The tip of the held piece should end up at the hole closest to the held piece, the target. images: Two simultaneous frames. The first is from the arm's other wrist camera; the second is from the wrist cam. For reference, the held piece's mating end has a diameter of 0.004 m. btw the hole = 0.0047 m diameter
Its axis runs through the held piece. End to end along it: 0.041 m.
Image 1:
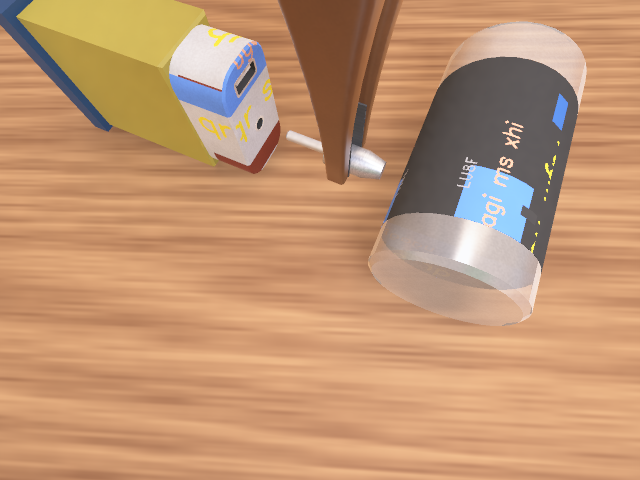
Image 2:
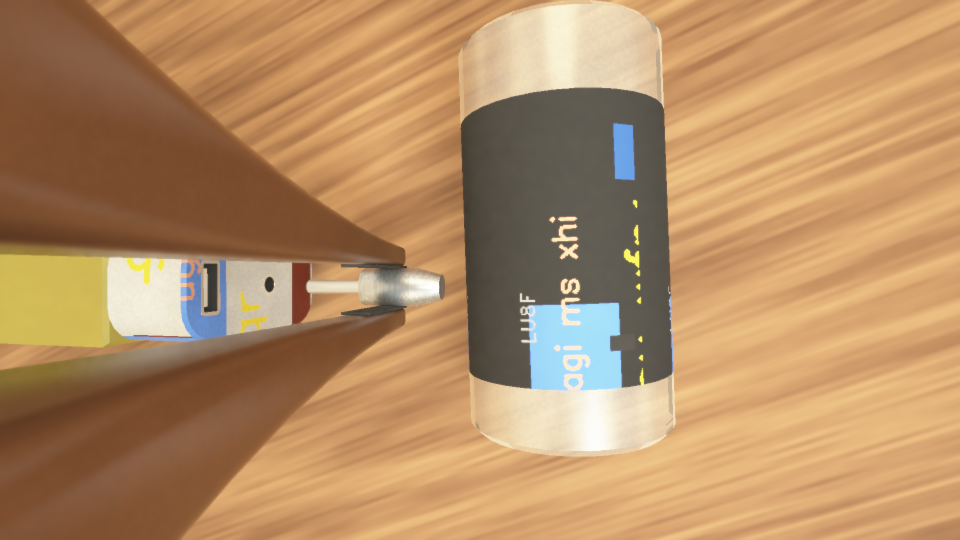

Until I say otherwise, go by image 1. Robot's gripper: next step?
It's lined up and straight, so guide it straight in.
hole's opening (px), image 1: [259, 123]
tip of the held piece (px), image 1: [287, 134]
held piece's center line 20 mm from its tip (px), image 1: [333, 152]
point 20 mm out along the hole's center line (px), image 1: [303, 139]
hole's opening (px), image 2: [269, 284]
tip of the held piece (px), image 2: [308, 286]
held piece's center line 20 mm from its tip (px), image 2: [372, 286]
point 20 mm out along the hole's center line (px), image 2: [330, 284]
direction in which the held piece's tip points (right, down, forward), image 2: [-0.98, 0.00, 0.18]
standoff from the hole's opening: 13 mm
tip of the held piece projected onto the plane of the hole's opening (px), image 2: [268, 286]
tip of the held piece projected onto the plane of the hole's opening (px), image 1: [259, 124]
